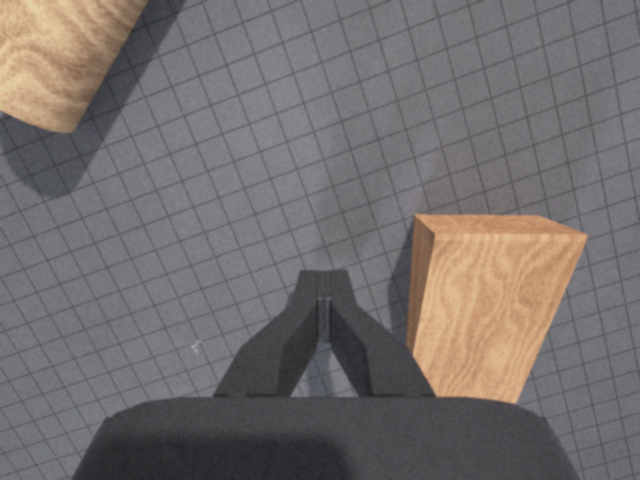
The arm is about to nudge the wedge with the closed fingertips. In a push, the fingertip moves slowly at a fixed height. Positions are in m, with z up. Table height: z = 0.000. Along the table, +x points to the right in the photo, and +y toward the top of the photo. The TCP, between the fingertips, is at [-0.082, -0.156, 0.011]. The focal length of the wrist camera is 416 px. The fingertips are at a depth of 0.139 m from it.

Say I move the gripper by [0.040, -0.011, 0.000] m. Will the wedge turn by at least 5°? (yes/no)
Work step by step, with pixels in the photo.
The push goes from [323, 291] to [441, 321].
In the photo, it goes mostly right.
The center of mass is at [478, 296].
The push's line passes below the center of mass.
Pushing right, below the center of mass, turns it counterclockwise.
Answer: yes
